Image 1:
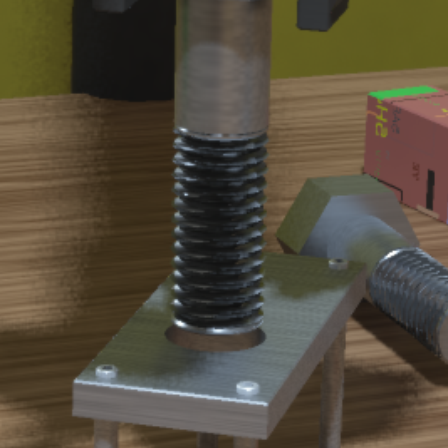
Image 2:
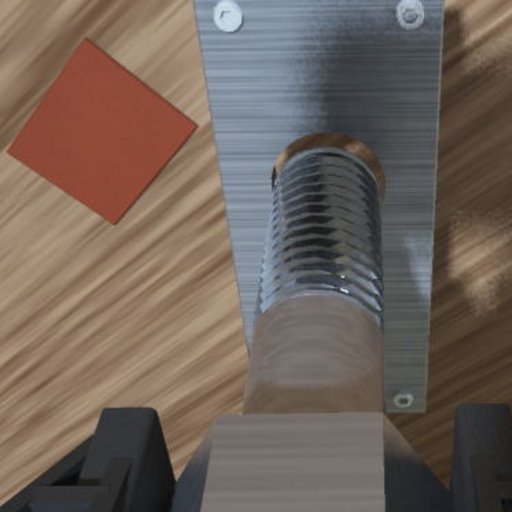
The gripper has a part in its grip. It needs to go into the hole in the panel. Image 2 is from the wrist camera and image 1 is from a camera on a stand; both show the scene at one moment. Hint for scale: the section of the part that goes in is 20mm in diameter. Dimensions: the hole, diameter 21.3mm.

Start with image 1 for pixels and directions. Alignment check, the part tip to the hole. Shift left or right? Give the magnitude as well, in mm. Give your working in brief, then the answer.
Tip at x=216, y=322, hole at x=215, y=334
Gap along the axis ≈ 2.9 mm
Pushed straight in, it lands at x=216, y=335
Its miss has a component of 0.8 px right
Scale that way ≈ 4.77 px/mm
Offset = 0.8 / 4.77 = 0.2 mm
Final answer: left, 0.2 mm

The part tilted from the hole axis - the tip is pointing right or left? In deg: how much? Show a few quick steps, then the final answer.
Tip at x=216, y=322
50 mm back along its center line: x=222, y=89
If it were straight, that would be at x=224, y=90
The difference has a component of 2.2 px left
At about 4.92 px/mm, that's 2.2 / 4.92 = 0.4 mm
Its tail end leans asin(0.4 / 50) = 0° that way
Final answer: 0 degrees

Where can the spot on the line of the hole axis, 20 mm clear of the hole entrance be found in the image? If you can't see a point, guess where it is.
x=218, y=244

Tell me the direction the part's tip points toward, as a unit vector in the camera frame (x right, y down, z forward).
[-0.03, 0.93, 0.36]

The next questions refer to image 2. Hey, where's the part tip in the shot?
x=327, y=193

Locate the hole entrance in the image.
x=328, y=186

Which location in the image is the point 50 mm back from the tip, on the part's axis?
x=316, y=379

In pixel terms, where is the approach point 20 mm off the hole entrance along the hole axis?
x=324, y=246

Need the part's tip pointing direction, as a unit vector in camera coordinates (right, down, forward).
[-0.01, -0.71, 0.71]

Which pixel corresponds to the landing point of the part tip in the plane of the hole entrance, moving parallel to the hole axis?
x=327, y=185

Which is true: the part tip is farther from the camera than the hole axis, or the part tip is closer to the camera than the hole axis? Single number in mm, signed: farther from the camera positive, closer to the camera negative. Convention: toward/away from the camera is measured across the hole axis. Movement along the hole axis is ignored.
-0.1
